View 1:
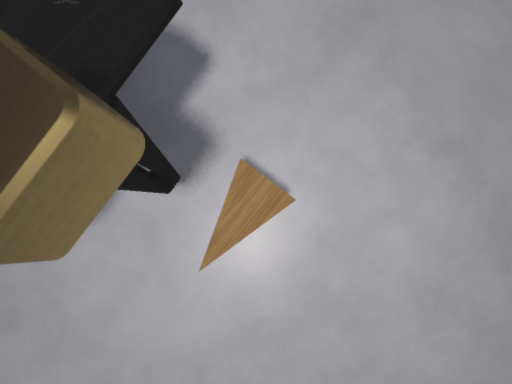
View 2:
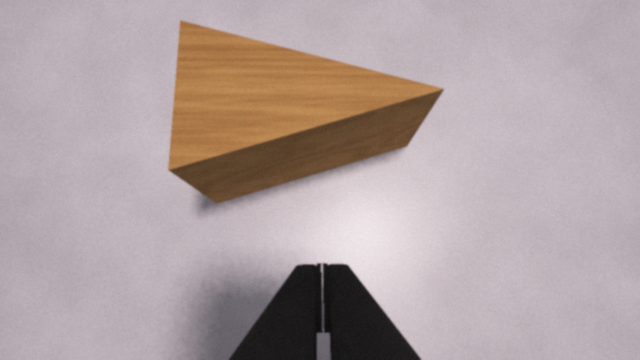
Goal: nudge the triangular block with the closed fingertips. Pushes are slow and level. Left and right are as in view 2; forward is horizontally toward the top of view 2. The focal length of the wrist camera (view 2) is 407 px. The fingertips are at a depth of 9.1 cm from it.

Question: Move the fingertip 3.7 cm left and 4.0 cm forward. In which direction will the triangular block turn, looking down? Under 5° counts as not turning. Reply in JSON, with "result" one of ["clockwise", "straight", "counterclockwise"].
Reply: {"result": "clockwise"}
